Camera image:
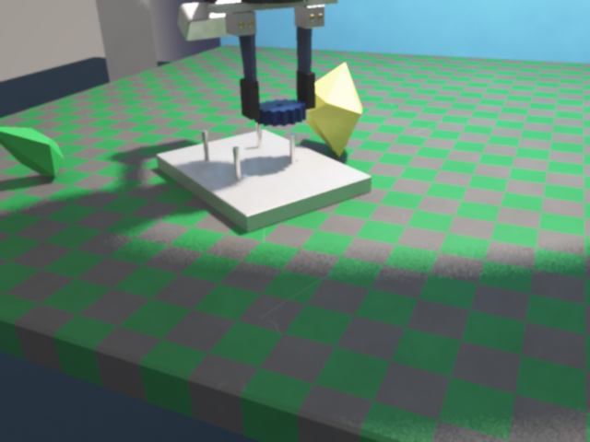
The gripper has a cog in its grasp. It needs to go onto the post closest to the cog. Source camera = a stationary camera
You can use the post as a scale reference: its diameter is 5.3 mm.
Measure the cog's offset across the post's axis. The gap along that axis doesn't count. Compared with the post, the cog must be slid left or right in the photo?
Right
